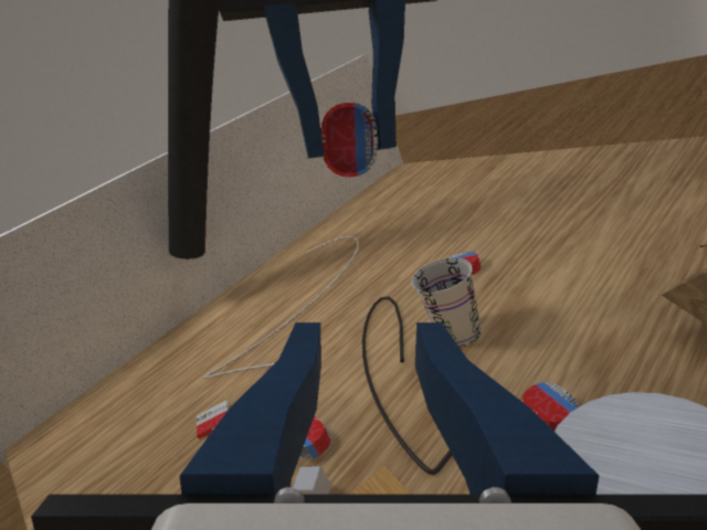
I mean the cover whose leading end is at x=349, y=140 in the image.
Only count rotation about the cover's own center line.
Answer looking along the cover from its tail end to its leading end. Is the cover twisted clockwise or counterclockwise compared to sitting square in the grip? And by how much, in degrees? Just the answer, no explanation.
counterclockwise, 4°
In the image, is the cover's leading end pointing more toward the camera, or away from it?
toward
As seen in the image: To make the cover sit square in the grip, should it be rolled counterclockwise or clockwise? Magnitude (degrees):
counterclockwise, 4°
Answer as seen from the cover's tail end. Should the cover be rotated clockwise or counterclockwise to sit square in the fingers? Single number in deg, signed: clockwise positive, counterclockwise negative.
4
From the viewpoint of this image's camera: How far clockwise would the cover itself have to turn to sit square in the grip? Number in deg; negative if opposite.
-4
